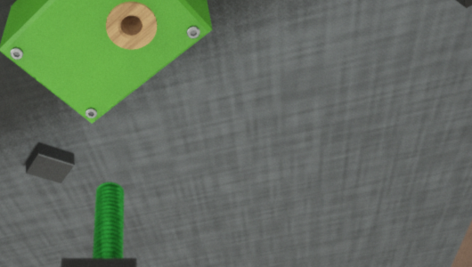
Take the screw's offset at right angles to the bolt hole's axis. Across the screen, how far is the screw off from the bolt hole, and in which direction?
6 mm to the left
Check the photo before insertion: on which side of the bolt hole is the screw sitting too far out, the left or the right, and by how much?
The left, 6 mm
